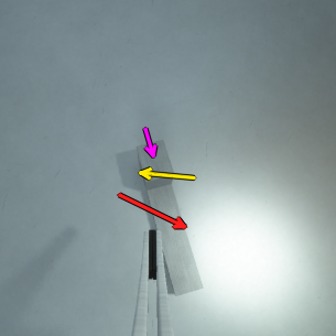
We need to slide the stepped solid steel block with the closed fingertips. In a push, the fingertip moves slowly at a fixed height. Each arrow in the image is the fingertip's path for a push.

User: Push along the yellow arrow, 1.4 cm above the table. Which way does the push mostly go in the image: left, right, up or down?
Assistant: left

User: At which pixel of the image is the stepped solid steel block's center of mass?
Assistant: (162, 198)

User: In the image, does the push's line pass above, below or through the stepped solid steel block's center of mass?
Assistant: Above it

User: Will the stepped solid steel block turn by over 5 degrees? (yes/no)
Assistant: yes
